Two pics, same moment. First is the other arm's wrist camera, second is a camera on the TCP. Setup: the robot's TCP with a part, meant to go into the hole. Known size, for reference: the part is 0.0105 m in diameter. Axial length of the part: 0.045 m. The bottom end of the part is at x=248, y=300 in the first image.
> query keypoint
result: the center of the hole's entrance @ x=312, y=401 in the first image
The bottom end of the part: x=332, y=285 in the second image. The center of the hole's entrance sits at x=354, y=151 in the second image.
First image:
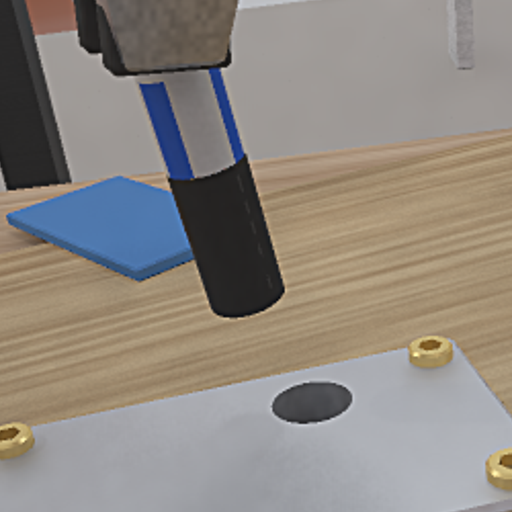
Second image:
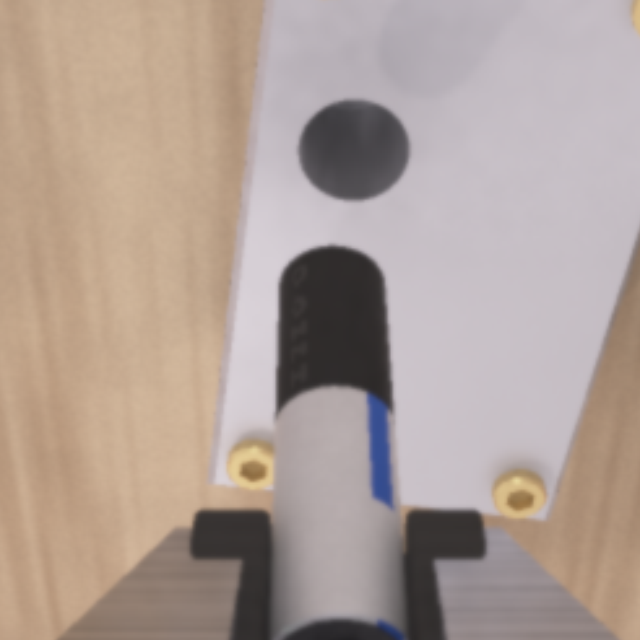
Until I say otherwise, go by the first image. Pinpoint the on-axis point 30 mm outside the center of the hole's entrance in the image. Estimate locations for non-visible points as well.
x=283, y=204
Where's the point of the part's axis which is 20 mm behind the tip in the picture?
x=205, y=162
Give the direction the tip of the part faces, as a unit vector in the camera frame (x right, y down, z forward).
[0.23, 0.80, 0.56]
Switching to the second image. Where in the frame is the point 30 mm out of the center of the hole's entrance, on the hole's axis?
x=359, y=302
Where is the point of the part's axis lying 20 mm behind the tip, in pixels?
x=334, y=429
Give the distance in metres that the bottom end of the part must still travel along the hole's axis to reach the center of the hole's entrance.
0.0171 m
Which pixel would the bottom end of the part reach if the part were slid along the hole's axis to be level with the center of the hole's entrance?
x=331, y=203
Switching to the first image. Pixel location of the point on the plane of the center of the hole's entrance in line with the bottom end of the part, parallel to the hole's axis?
x=266, y=406
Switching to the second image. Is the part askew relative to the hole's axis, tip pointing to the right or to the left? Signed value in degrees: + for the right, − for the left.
0
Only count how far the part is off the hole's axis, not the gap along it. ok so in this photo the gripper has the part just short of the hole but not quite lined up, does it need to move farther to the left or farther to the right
farther to the right
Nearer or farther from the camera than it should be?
farther
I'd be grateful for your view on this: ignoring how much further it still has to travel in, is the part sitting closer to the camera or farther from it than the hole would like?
farther
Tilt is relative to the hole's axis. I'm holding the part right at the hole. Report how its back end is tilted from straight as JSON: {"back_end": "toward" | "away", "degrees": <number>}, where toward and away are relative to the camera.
{"back_end": "away", "degrees": 7}
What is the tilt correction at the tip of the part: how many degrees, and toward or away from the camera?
7° away from the camera
